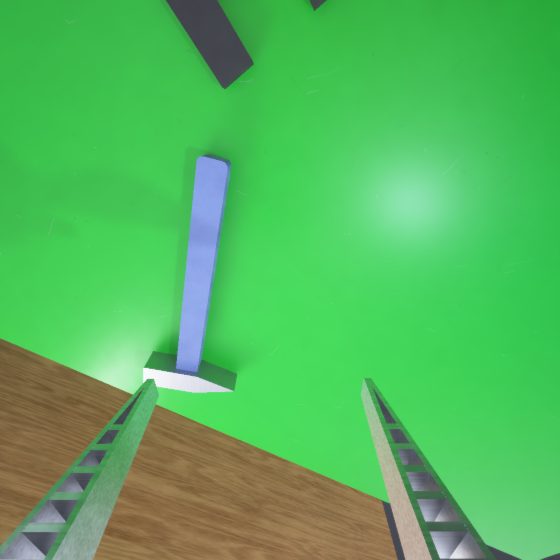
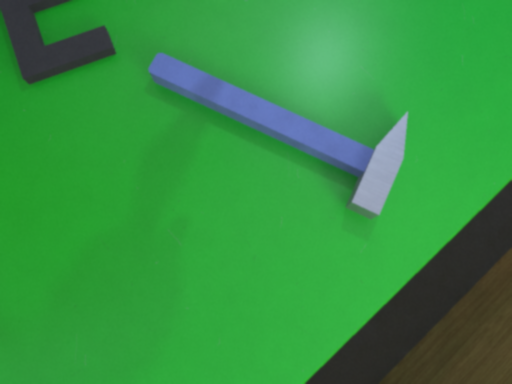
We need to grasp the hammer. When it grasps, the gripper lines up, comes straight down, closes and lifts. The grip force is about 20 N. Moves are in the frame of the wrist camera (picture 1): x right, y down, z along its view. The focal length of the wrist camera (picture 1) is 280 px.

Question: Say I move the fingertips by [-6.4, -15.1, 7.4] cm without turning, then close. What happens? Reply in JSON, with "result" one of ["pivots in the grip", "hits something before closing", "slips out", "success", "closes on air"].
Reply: {"result": "closes on air"}

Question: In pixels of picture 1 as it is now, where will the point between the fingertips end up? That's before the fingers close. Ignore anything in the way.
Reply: [176, 137]
